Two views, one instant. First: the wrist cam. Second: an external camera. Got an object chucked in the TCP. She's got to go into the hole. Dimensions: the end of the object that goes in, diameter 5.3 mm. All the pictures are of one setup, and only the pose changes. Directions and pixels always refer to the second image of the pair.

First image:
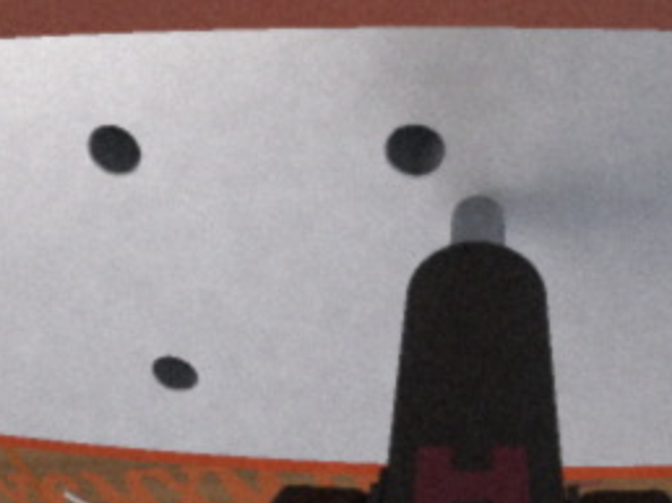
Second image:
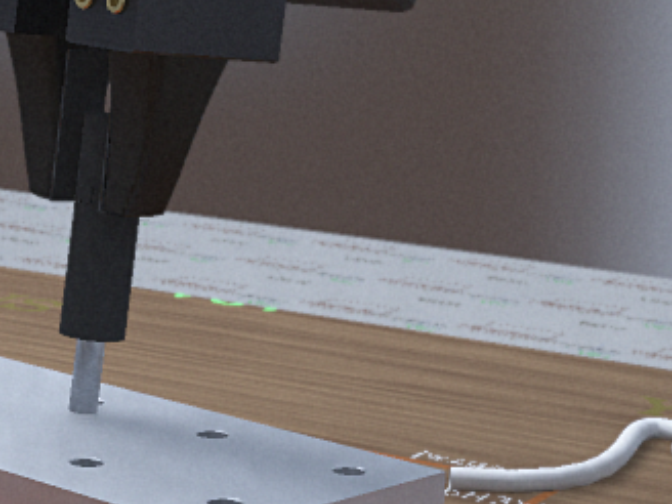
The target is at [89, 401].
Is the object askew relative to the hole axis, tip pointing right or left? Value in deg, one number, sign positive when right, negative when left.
-4
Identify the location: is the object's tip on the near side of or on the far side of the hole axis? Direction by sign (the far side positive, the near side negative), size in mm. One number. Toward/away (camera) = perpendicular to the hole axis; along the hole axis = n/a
-9.4
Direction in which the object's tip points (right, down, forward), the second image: [-0.12, 0.99, 0.00]

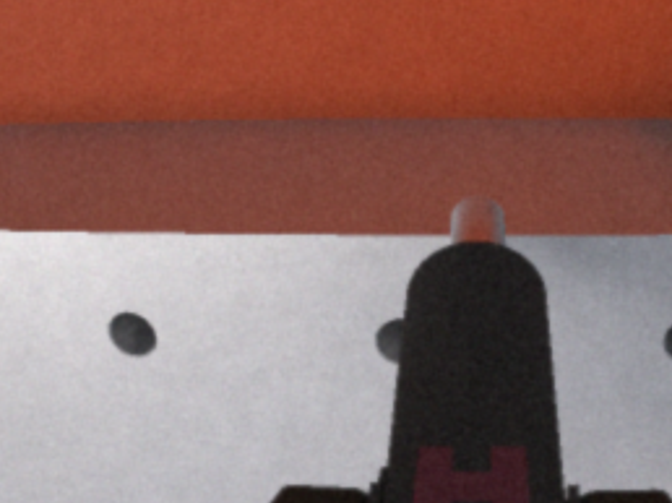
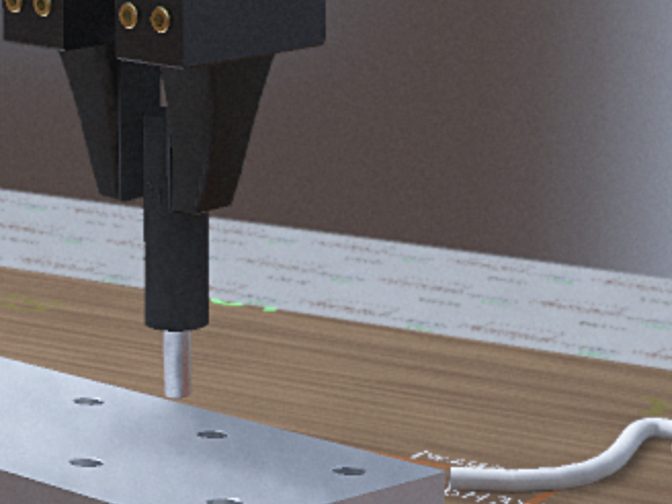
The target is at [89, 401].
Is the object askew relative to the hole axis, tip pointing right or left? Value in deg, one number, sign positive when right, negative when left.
3
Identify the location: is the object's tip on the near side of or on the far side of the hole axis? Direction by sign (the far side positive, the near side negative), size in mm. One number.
5.3
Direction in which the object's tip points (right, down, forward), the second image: [0.00, 0.99, 0.12]

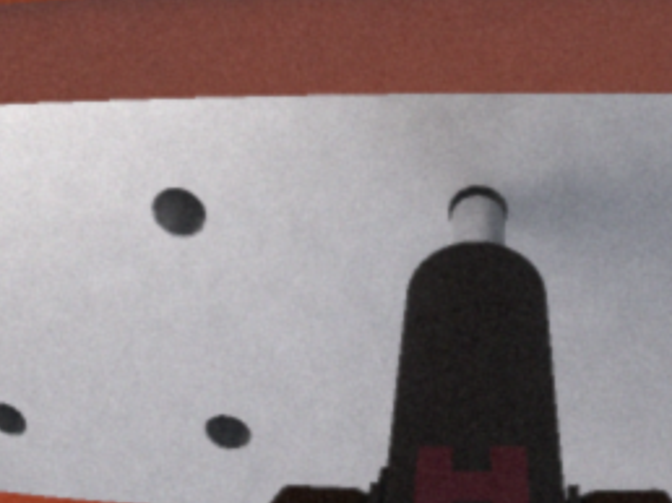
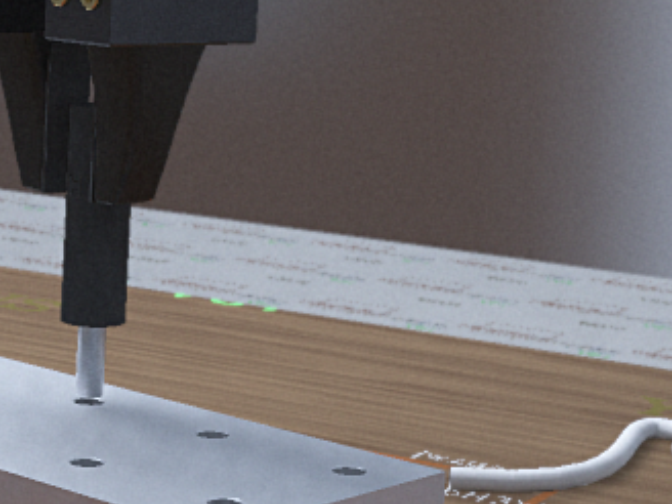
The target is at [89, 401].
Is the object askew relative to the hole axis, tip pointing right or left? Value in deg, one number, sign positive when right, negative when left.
0
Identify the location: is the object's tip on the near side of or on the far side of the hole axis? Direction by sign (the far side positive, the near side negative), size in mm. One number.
0.0
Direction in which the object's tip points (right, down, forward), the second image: [-0.05, 1.00, 0.03]
